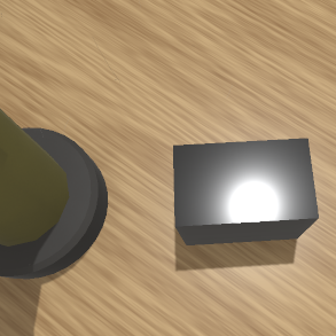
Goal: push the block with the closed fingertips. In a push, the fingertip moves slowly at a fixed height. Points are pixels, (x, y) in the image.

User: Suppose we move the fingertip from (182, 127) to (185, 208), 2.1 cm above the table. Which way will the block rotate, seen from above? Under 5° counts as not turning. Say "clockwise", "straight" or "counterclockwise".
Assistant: counterclockwise
